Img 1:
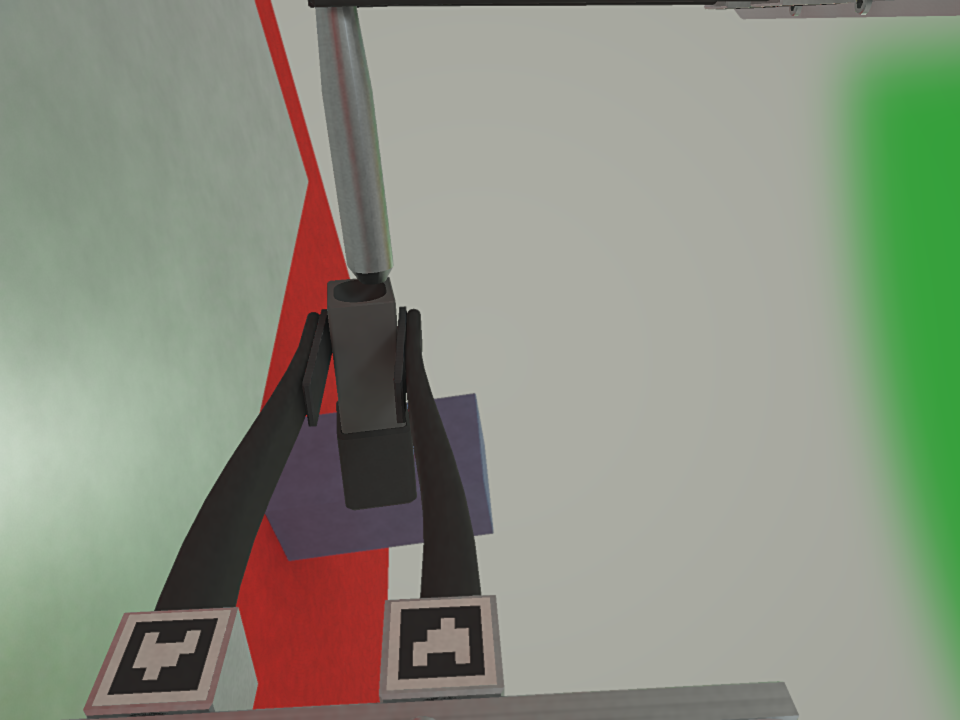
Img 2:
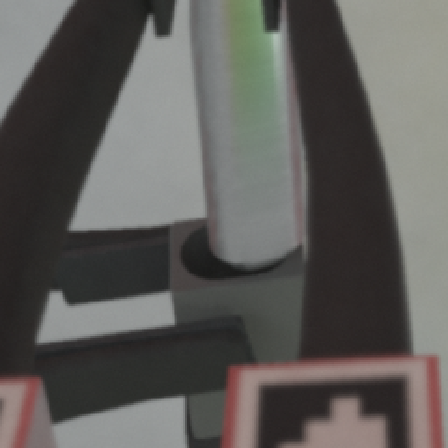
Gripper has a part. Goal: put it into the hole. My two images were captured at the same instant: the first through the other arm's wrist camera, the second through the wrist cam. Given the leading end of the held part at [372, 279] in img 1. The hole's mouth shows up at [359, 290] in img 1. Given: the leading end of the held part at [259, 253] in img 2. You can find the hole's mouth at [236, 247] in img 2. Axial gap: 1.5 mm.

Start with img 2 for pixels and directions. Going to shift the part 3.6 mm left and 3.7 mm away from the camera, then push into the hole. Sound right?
No. Swing the part's back end 2 degrees toward the camera, pivoting on its leading end. Twist it 13 degrees clockwise, as seen from its back end. Then make that move, and slide it straight in.

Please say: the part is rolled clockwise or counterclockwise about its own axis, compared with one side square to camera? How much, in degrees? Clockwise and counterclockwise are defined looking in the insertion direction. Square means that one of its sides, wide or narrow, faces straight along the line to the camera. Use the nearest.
counterclockwise, 14 degrees

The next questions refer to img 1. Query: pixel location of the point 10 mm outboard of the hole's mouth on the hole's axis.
[356, 253]

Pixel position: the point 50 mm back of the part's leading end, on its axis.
[345, 82]

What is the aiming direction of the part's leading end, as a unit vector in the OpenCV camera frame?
[0.08, 0.92, 0.38]

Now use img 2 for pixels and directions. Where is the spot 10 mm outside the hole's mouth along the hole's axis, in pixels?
[231, 203]

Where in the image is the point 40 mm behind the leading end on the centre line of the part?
[245, 56]

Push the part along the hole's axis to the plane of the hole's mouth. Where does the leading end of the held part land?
[260, 259]

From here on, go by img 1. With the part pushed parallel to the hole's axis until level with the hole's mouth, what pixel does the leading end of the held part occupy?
[372, 284]
